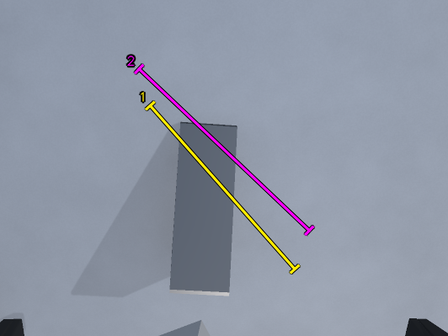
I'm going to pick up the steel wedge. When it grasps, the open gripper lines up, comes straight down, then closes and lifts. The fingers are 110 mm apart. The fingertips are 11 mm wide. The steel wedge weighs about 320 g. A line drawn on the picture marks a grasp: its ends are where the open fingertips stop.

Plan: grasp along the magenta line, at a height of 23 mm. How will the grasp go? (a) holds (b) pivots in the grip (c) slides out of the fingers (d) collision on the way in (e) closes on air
e
